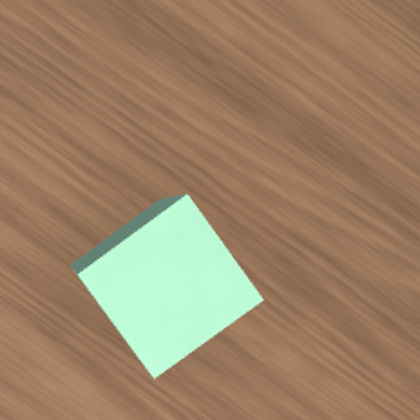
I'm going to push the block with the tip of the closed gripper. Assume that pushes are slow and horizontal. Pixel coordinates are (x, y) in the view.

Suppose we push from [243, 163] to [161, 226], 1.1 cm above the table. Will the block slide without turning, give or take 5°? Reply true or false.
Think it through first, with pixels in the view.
In the view, it goes mostly left.
The center of mass is at [157, 280]. Projected to the push's height, it's at [149, 277].
The push's line passes above the center of mass.
Pushing left, above the center of mass, turns it counterclockwise.
Answer: false
